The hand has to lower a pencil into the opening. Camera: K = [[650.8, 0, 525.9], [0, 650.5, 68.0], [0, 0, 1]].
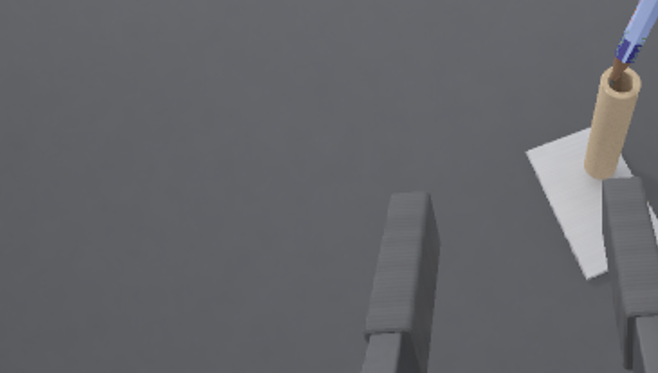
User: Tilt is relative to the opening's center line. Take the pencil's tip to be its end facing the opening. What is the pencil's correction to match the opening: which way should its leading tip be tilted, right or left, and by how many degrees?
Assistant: Right, 11 degrees

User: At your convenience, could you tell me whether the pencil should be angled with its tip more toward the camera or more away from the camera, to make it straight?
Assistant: Away

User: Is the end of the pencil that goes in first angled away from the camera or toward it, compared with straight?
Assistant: toward

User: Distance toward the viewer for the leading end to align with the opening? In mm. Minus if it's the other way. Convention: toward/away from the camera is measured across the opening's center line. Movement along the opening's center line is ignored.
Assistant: -4

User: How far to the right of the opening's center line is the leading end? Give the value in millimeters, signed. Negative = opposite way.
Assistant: -4

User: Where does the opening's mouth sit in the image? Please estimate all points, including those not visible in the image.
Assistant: (621, 81)

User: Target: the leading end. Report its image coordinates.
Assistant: (609, 85)

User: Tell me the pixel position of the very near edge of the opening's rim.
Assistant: (618, 91)

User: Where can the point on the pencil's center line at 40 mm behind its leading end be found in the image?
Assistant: (647, 11)

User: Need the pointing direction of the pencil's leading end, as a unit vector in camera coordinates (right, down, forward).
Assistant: [-0.28, 0.74, 0.62]

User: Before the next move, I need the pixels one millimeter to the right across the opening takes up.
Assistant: 2.4

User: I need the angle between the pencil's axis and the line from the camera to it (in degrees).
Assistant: 54°

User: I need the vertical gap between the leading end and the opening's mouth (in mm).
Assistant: 0 mm

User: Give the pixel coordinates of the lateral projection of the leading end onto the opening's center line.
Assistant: (621, 81)

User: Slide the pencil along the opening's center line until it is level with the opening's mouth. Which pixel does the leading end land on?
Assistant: (609, 86)
